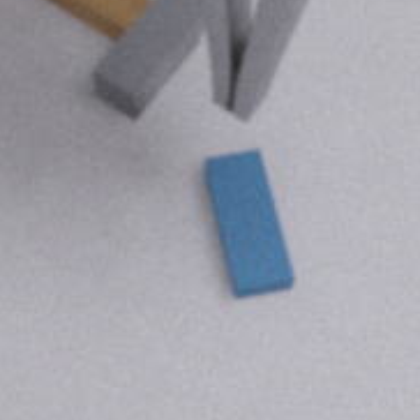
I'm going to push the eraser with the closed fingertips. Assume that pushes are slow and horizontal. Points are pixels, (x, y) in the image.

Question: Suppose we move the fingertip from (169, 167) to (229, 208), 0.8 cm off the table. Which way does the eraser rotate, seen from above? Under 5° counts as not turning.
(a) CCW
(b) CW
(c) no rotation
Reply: b
